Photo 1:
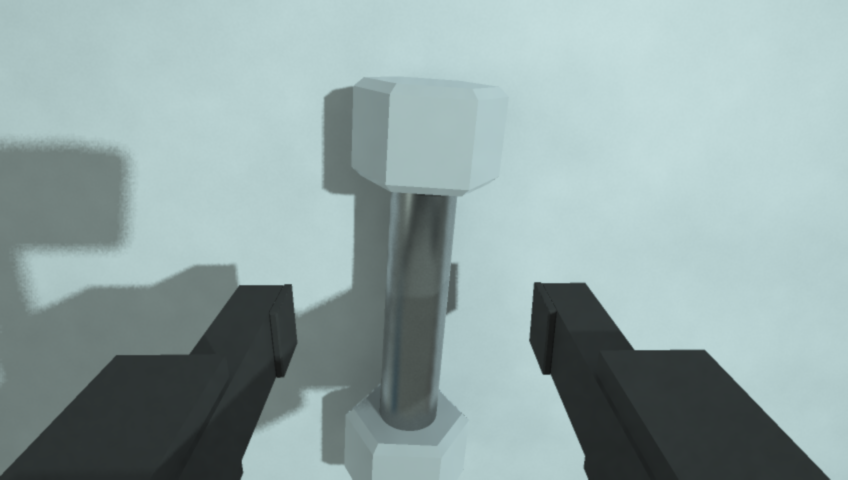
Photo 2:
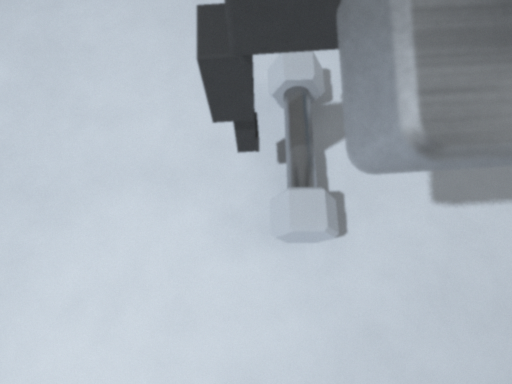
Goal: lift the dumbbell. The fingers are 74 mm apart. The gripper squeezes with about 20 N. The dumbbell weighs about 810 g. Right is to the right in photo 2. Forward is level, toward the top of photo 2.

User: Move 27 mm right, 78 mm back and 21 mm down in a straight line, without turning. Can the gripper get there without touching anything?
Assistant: No
